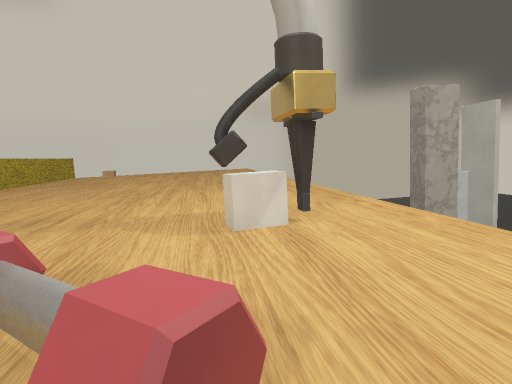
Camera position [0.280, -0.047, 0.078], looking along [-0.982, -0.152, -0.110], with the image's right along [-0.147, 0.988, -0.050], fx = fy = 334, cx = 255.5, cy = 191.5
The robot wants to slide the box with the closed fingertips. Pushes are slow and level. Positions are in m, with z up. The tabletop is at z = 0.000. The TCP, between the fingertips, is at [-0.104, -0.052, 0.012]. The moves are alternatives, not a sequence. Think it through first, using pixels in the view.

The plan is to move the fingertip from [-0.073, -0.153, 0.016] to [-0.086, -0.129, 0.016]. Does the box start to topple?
Center of mass: [255, 199]
Path: [211, 213] to [234, 211]
The push is 0.016 m up, and the edge of the base is 0.033 m past the center of mass.
Tipping takes table friction over about 2.1, and most tables have less.
Answer: No

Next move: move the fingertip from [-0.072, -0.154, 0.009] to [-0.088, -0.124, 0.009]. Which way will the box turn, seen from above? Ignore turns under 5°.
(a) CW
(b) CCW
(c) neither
Center of mass: [255, 199]
Path: [210, 220] to [240, 216]
Looking along the push, its line passes 0.012 m left of the center of mass.
Pushing on the left turns it clockwise.
Answer: a
